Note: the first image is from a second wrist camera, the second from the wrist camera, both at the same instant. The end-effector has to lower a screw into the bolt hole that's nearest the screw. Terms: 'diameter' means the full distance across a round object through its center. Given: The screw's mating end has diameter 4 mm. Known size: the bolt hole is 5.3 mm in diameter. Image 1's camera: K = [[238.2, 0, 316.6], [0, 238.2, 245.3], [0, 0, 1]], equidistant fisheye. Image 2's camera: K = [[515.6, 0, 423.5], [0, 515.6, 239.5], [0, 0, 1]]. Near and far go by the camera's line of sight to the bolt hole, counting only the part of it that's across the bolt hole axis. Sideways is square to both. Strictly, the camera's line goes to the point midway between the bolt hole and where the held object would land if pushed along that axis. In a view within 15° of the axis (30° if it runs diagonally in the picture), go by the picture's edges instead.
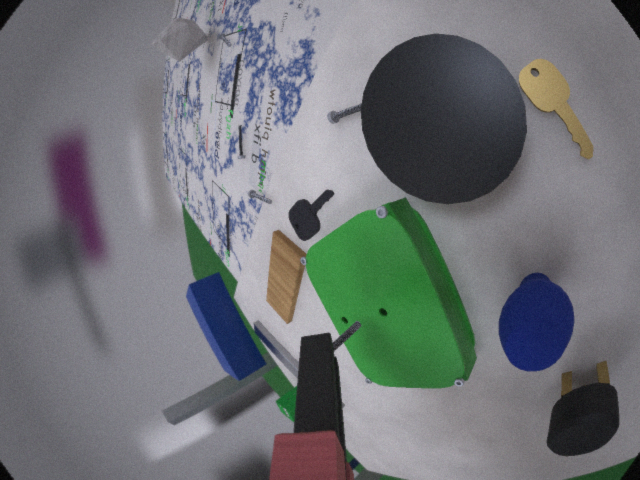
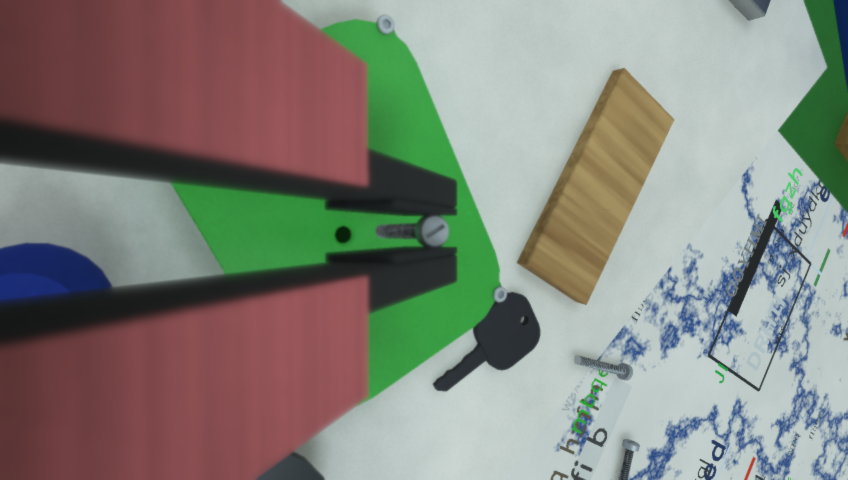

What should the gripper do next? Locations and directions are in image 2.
Tilt the screw's back end 5 deg down in the image, pivoting on its tip. Move the screw 3.8 mm down in the image and 6.5 mm towards the camera. Then guide it straight in.
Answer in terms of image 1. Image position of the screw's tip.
(358, 323)
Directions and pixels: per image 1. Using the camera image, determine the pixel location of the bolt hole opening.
(382, 313)
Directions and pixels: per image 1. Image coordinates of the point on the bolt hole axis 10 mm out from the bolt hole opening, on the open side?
(371, 323)
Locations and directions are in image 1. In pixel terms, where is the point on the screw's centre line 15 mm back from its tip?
(339, 341)
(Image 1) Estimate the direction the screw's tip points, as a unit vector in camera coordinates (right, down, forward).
[0.70, -0.38, 0.60]
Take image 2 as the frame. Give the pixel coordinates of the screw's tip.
(381, 231)
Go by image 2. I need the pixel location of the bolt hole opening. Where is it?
(344, 235)
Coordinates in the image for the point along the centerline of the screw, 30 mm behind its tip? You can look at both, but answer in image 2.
(430, 231)
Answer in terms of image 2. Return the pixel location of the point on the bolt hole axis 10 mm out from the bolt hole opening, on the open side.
(355, 238)
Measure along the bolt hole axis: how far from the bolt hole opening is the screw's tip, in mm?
11.5 mm
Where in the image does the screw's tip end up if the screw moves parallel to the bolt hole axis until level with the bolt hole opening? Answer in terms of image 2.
(367, 228)
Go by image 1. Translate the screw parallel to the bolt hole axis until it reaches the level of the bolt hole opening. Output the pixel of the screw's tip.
(371, 312)
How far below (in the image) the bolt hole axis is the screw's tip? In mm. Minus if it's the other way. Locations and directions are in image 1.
-4.3
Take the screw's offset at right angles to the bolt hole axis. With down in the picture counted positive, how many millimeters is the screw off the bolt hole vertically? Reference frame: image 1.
-4.3 mm
